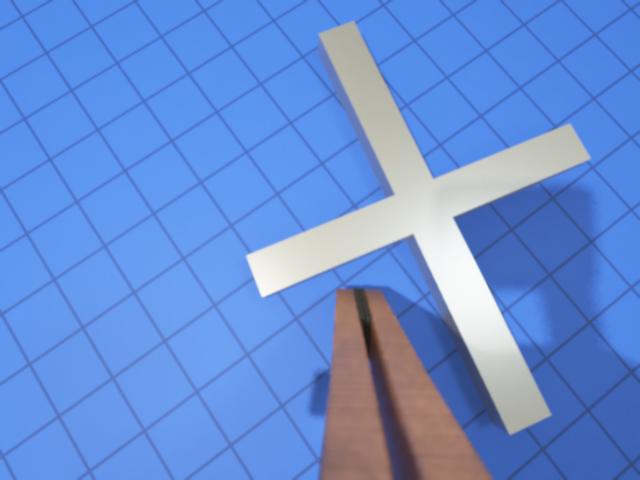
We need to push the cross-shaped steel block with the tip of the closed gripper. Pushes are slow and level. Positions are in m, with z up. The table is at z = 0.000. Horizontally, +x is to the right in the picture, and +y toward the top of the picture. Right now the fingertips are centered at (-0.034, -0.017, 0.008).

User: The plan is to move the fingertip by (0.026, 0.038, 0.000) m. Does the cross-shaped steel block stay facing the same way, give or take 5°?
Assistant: Yes

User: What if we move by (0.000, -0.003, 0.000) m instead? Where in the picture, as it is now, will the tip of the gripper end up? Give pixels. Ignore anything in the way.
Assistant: (357, 314)

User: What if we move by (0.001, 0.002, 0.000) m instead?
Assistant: (359, 299)

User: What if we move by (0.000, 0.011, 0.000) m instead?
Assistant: (356, 275)

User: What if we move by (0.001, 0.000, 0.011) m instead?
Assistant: (365, 306)
